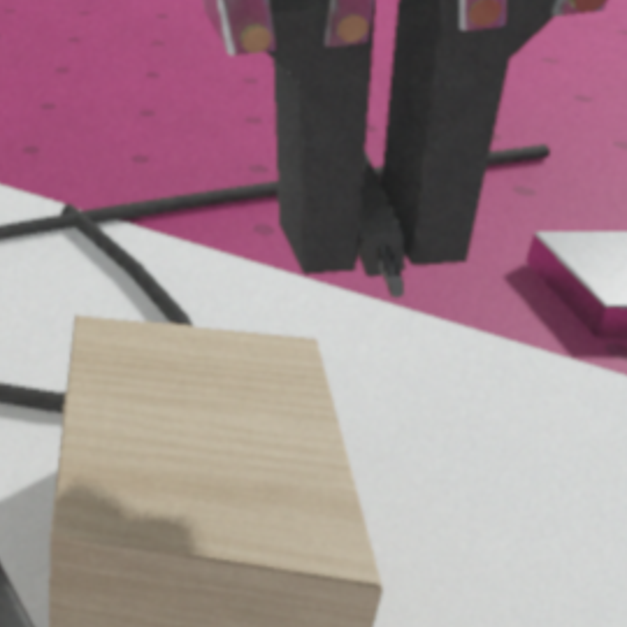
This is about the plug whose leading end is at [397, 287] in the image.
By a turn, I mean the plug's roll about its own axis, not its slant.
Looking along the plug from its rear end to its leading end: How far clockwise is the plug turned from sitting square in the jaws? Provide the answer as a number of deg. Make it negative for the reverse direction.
14
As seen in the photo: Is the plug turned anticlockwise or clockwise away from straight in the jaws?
Anticlockwise
